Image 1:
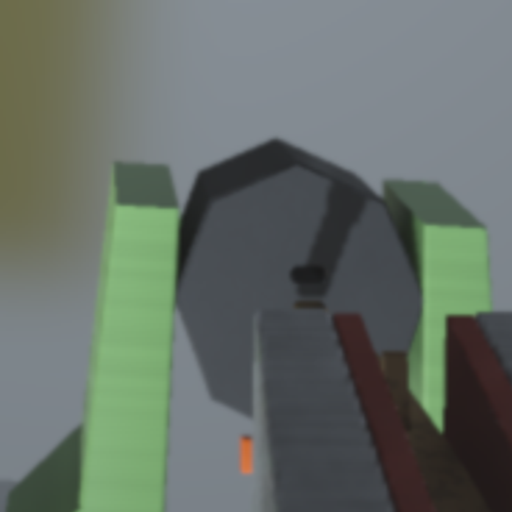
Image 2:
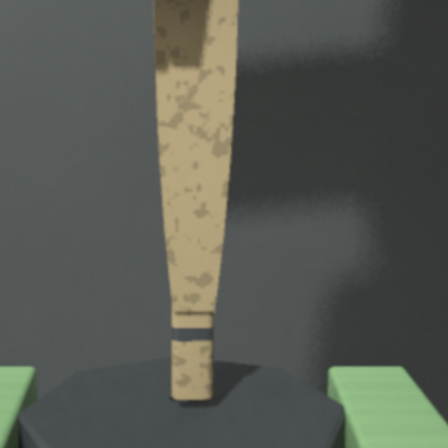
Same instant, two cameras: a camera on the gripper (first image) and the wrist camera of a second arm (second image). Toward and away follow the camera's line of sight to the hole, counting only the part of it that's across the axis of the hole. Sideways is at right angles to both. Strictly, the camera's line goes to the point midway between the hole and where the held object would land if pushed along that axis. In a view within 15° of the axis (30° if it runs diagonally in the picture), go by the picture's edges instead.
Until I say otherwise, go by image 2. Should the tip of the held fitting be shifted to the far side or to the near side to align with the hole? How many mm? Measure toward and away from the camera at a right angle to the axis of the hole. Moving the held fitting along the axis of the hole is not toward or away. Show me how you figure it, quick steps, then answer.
Image 2: tip at (192, 396), hole at (193, 397)
Image 1: tip at (309, 306), hole at (308, 274)
Let g be the gap along the axis, d the offset away from image 2's camera, and s the offset to the right in image 2
s ≈ -0.1 mm
In image 2 it looks 0.1 mm out along the axis: 0.93 g + 0.36 d = 0.1
In image 1 it looks 2.5 mm out along the axis: 0.3 g - 0.76 d + 0.58 s = 2.5
Solving: g = 1.2 mm, d = -2.9 mm
So: 2.9 mm to the far side
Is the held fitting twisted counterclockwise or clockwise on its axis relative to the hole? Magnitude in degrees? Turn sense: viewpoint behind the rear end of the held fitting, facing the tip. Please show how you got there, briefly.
Across its tip, its midline runs from (171, 396) to (213, 396)
Matched to the hole, that would run from (171, 396) to (213, 396)
So it's rolled about 0°
So: 0 degrees
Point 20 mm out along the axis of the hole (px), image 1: (346, 335)
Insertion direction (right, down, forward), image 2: [0.00, 0.99, 0.15]
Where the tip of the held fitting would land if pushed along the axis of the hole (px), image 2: (192, 410)
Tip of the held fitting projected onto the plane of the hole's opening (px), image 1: (307, 303)
